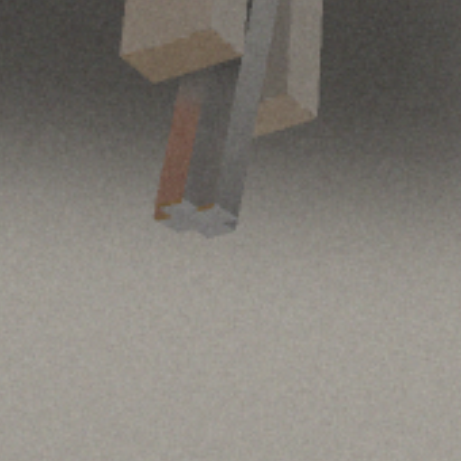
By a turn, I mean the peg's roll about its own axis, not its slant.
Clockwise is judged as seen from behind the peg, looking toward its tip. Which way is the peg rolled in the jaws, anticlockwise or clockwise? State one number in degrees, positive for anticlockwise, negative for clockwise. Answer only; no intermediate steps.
-7
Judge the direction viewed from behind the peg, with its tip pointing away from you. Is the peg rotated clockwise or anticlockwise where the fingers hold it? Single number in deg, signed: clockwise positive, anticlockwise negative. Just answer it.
7
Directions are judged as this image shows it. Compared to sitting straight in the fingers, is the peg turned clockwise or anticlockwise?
Anticlockwise
